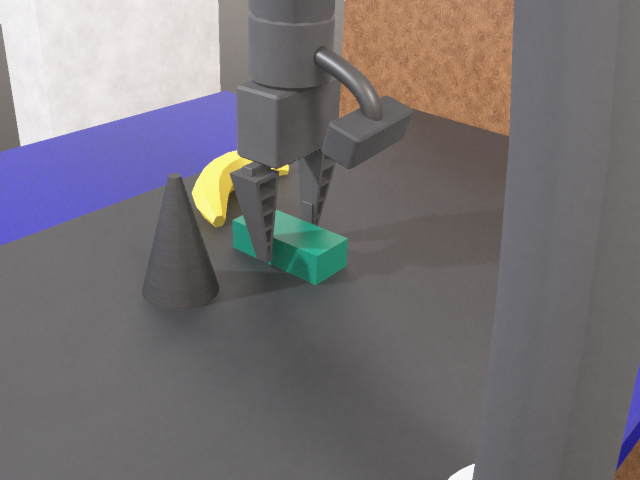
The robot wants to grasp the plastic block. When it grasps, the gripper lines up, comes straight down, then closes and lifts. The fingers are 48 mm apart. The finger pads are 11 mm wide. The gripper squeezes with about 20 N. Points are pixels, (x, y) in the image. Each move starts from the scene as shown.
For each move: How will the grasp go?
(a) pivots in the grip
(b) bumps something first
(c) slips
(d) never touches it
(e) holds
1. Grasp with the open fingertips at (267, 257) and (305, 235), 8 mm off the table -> e
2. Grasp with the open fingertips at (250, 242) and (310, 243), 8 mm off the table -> b
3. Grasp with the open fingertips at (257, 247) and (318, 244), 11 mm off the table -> b
